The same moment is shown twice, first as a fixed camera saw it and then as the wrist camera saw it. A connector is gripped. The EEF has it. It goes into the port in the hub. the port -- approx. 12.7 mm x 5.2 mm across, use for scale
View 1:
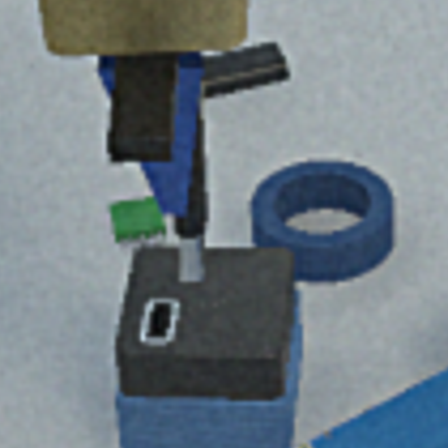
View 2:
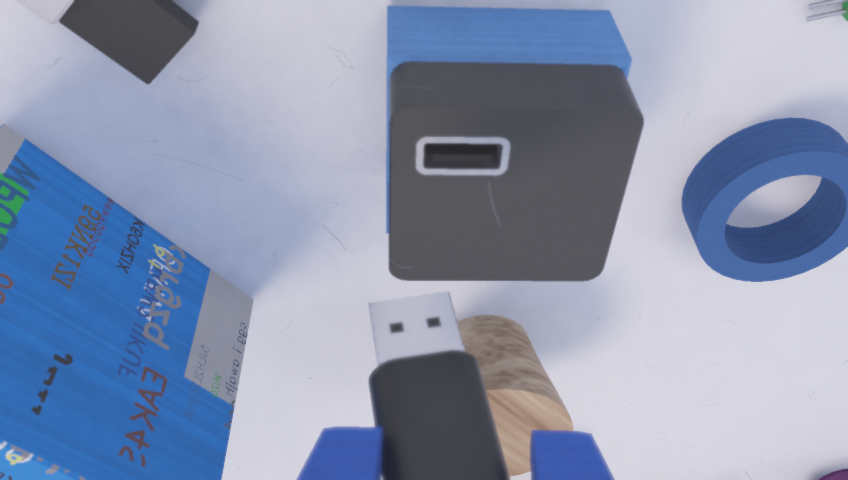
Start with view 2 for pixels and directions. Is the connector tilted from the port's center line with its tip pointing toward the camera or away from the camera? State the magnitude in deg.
1° toward
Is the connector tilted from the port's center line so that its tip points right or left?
left
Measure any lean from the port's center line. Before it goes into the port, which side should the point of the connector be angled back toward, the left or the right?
It should be angled back toward the right.
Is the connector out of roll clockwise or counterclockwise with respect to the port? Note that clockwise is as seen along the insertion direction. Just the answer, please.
counterclockwise
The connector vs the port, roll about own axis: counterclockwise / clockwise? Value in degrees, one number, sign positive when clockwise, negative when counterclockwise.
-4
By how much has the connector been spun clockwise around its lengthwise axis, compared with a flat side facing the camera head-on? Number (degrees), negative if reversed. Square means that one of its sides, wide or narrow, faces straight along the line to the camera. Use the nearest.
6
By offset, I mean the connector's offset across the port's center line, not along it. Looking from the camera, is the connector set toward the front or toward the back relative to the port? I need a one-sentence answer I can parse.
It is set toward the back.
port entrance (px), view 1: (159, 321)
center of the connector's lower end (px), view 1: (194, 269)
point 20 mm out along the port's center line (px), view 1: (152, 254)
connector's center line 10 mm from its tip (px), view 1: (191, 230)
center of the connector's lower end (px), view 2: (409, 306)
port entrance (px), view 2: (462, 156)
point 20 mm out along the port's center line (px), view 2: (472, 240)
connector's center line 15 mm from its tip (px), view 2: (426, 388)
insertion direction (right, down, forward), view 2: [-0.03, -0.68, 0.74]
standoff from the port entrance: 23 mm
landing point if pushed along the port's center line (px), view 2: (406, 206)
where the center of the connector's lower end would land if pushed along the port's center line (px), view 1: (201, 347)
